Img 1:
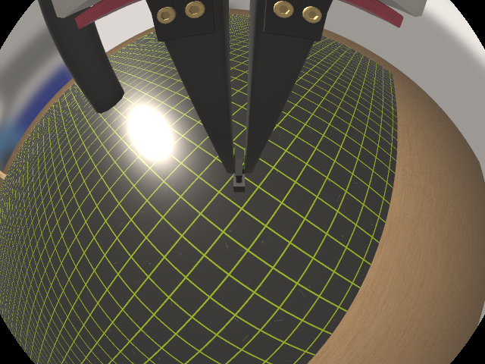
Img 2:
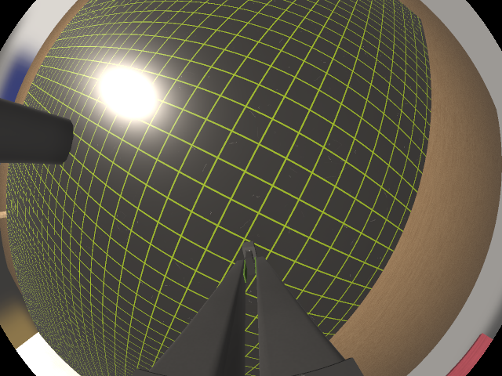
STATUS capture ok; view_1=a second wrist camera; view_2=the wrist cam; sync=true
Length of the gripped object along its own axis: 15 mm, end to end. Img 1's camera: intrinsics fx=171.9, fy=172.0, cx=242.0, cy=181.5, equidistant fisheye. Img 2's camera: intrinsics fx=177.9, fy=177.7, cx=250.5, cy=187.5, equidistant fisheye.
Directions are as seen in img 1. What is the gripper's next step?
It's lined up and straight, so push it straight in.
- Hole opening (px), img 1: [239, 177]
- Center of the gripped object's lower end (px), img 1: [239, 175]
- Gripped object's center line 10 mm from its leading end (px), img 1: [239, 170]
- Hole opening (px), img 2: [250, 257]
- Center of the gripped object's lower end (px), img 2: [250, 258]
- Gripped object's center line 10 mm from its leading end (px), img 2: [250, 263]
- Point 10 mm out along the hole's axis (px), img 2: [250, 262]
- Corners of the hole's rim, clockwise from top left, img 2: [245, 250], [251, 249], [254, 263], [248, 264]
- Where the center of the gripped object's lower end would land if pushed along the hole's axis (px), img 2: [250, 257]
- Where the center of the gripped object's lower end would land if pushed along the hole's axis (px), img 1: [239, 177]
